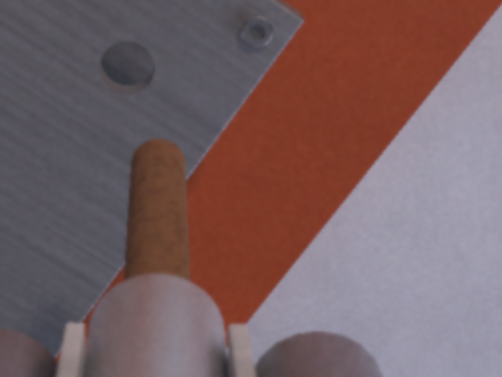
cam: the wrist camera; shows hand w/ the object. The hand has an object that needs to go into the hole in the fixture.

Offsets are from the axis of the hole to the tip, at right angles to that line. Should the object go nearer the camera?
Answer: Yes

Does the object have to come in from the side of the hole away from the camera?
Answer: Yes

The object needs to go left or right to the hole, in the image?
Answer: Left

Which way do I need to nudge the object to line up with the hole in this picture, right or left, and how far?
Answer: Left, 5.3 mm

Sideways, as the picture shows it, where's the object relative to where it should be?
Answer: Too far right
